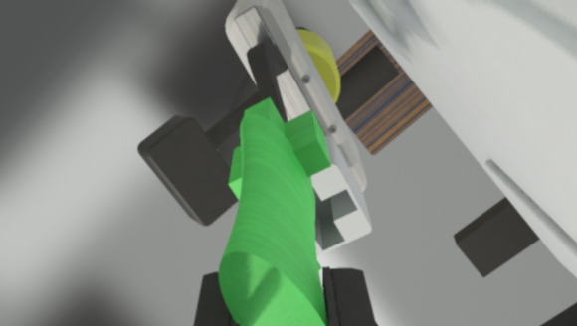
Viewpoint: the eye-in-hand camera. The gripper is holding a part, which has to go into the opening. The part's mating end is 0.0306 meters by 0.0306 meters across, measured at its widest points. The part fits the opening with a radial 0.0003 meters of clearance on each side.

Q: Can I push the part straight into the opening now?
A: Not yet. Move the part 13 mm right and 32 mm away from the camera. Then slide it straight in.

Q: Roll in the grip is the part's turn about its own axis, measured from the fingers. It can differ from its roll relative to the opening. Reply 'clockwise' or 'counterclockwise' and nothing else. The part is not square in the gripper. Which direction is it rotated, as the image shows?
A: counterclockwise

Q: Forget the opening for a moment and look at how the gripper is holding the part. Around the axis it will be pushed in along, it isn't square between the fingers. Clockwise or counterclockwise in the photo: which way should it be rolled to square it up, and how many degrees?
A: clockwise, 27 degrees
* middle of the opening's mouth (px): (316, 216)
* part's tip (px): (278, 140)
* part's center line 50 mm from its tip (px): (280, 211)
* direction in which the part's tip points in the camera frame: [-0.05, -0.55, 0.84]

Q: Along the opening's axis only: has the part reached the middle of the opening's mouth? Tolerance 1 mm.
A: yes
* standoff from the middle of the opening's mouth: 1 mm
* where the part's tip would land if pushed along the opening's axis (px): (278, 139)
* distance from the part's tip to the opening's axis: 34 mm
